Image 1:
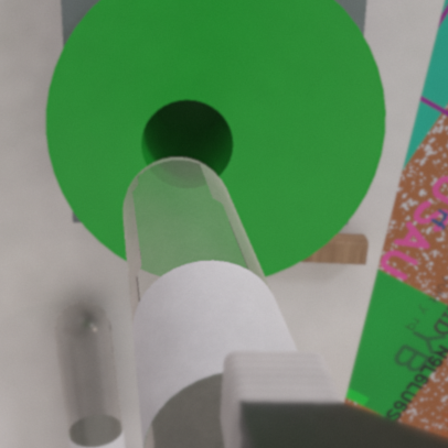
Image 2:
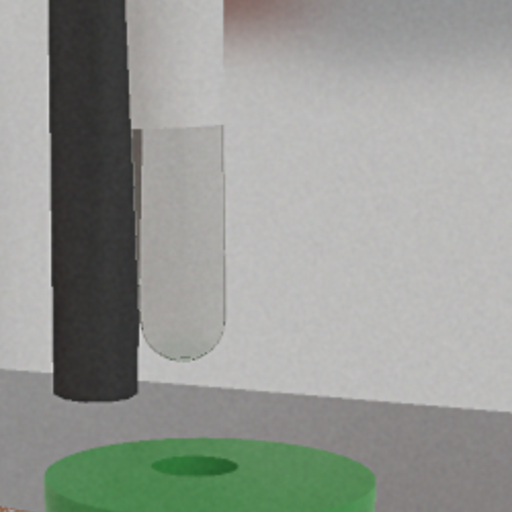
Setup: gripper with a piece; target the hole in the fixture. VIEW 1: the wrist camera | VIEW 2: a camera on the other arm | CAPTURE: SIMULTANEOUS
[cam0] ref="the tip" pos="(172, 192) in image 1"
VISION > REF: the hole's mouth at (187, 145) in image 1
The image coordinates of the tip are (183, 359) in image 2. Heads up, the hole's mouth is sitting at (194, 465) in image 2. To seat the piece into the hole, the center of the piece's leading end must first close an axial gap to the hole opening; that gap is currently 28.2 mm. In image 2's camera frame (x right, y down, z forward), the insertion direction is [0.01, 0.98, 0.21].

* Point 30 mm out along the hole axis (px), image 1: (184, 182)
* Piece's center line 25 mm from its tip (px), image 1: (183, 238)
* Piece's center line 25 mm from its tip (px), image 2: (181, 265)
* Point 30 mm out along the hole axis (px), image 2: (195, 354)
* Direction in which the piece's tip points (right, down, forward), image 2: [0.05, 0.94, 0.32]
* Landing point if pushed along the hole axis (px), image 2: (183, 463)
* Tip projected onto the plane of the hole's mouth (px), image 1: (176, 156)

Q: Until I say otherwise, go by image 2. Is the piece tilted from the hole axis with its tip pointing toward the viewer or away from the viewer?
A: Away

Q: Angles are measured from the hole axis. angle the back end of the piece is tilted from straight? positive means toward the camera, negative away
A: +7.0°

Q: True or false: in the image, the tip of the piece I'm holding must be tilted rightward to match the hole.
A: False

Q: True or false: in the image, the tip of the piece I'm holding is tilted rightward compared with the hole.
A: True

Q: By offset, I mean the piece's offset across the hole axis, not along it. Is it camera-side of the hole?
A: No.

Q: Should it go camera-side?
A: Yes.

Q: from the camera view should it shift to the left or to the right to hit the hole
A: to the right
